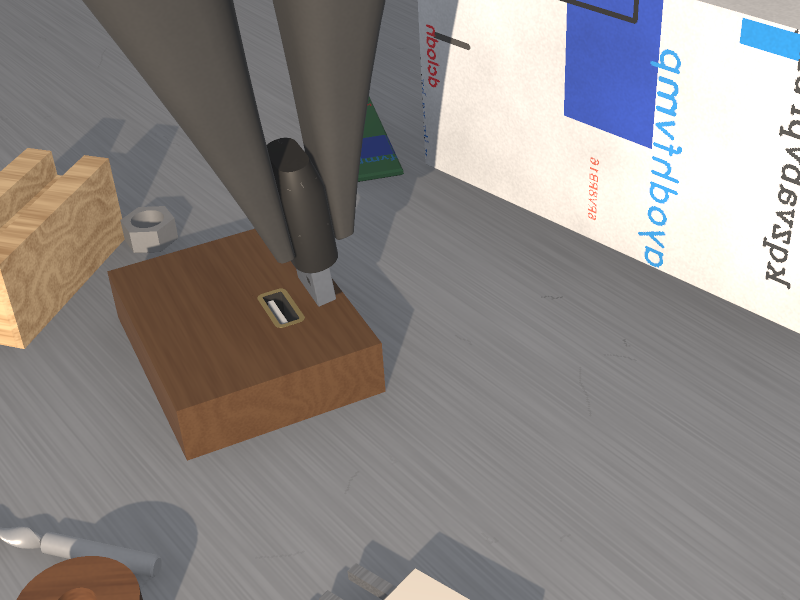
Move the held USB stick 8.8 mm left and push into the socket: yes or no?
No. Tilt the held USB stick's top 5 deg right and 7 deg away from the camera, pivoting on its tip. Then make that move, and slide it straight in.

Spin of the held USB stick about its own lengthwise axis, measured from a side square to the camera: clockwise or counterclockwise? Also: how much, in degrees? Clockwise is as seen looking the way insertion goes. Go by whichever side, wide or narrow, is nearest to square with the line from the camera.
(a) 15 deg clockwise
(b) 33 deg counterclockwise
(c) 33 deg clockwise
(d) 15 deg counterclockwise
d
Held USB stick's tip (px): (317, 288)
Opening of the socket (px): (280, 307)
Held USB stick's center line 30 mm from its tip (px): (293, 185)
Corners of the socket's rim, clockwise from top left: (261, 297), (281, 291), (300, 318), (280, 325)
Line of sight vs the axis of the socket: 54 deg
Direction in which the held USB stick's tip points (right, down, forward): [0.12, 0.72, 0.68]
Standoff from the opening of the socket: 4.2 mm
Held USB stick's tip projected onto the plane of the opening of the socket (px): (318, 303)
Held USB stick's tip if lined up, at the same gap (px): (278, 293)
